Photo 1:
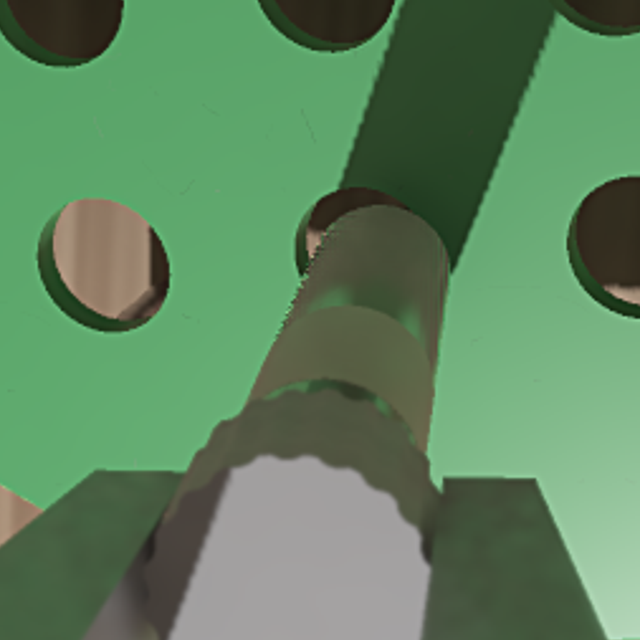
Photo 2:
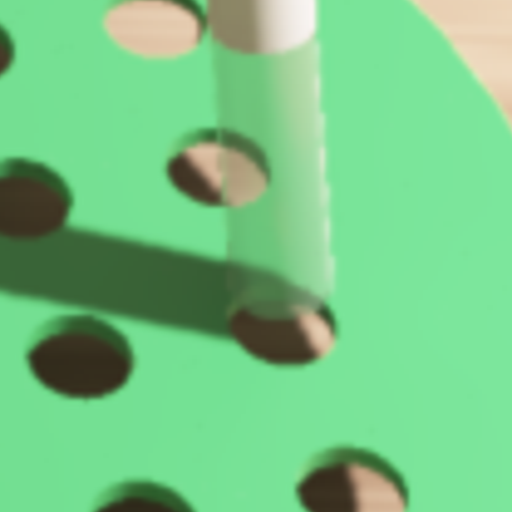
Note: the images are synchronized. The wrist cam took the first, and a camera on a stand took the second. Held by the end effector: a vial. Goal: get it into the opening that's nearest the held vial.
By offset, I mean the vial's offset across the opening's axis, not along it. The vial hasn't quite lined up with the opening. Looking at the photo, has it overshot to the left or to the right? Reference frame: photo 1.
It has overshot to the right.

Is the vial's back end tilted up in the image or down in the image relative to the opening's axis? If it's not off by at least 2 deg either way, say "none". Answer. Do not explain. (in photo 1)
up

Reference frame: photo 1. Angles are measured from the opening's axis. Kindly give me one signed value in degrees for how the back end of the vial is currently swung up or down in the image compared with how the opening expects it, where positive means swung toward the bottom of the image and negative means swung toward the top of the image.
-7.2°

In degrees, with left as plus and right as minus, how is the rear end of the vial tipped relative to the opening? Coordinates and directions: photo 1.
-13.8°

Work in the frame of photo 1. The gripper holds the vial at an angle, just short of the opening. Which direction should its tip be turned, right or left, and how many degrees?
Right, 13.8 degrees
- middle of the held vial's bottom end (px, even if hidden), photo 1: (381, 271)
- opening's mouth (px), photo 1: (363, 257)
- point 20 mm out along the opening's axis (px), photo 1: (287, 337)
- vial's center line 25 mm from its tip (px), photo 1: (361, 340)
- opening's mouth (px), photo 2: (282, 324)
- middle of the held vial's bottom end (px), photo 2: (281, 292)
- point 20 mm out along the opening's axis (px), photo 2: (303, 215)
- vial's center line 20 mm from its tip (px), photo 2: (271, 157)
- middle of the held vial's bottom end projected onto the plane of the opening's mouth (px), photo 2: (278, 307)
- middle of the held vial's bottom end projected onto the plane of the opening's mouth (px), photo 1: (391, 260)
